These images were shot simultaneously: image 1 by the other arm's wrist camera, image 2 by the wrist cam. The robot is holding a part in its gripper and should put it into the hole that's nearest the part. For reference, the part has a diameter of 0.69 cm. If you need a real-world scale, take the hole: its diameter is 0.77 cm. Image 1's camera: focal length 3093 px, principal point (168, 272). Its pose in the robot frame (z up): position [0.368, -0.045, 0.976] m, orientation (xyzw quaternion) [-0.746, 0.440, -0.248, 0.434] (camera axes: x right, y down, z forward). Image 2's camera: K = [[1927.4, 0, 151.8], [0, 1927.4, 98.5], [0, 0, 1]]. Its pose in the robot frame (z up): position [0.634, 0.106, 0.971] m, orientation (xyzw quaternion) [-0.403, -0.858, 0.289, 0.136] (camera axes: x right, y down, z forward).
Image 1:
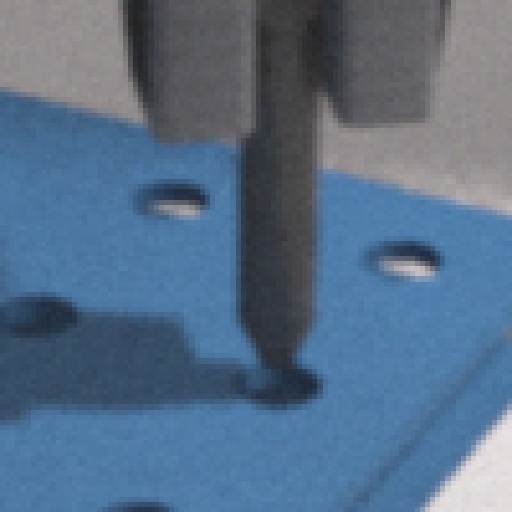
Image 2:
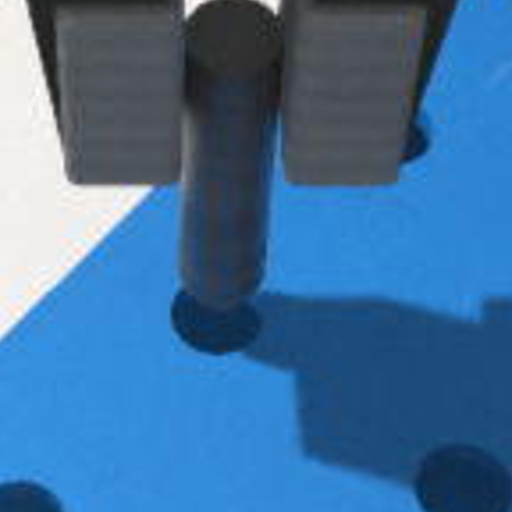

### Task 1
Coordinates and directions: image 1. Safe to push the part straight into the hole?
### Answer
Yes. It's lined up and straight, so slide it straight in.
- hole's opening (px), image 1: (278, 384)
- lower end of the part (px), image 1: (276, 358)
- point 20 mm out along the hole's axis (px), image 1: (279, 179)
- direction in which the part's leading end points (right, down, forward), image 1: [0.01, 0.86, 0.51]
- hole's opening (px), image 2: (217, 314)
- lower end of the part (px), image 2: (220, 295)
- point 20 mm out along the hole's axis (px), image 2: (224, 174)
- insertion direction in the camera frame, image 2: [0.00, 0.60, 0.80]
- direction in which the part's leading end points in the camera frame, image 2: [0.00, 0.61, 0.79]
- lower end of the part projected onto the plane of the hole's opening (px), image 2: (219, 313)
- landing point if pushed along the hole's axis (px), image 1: (276, 385)
